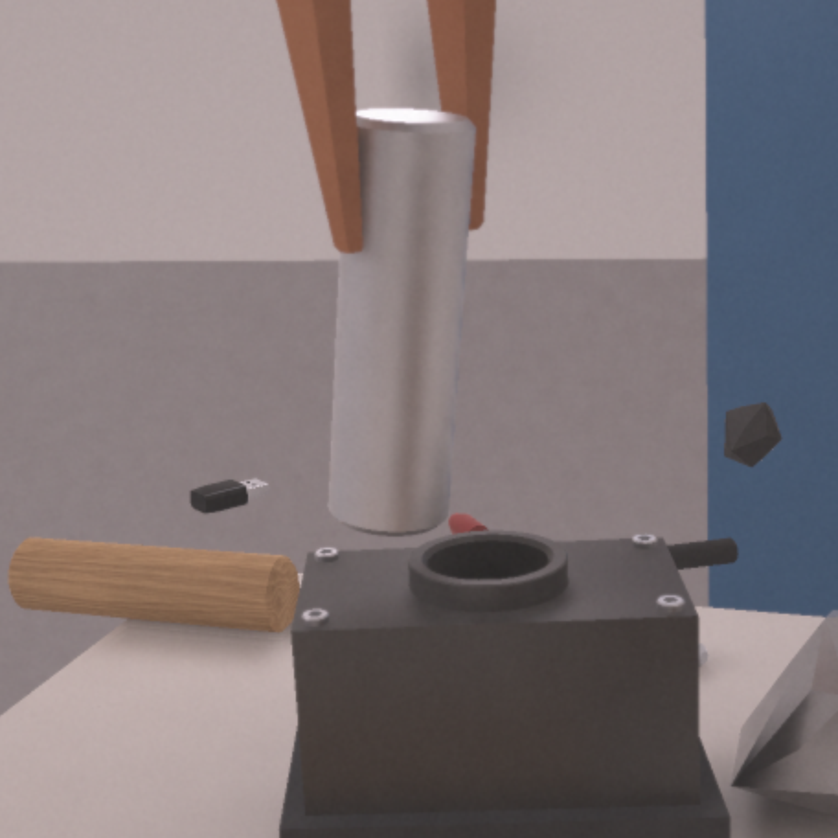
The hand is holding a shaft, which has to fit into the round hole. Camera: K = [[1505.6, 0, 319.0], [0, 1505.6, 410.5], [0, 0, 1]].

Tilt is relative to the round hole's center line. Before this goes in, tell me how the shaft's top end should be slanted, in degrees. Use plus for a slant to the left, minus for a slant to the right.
+6°

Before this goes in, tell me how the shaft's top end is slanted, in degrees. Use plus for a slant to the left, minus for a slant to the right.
-6°

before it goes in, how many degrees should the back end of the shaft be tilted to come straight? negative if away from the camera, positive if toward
-3°
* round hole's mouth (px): (487, 556)
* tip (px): (388, 516)
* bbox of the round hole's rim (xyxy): [427, 535, 548, 578]
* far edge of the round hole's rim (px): (484, 536)
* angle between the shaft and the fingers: 9°
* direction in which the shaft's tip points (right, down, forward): [-0.04, 0.95, 0.30]
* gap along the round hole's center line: 11.5 mm
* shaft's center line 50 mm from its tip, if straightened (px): (375, 317)
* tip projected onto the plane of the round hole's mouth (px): (390, 560)
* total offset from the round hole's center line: 23.9 mm
